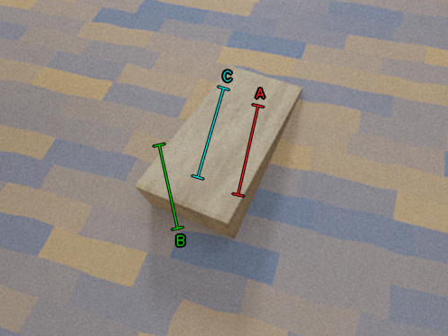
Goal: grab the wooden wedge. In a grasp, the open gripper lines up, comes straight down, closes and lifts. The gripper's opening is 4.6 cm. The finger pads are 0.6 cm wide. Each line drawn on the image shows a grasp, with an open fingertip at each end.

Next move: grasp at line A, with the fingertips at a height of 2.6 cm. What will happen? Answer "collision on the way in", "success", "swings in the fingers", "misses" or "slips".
misses
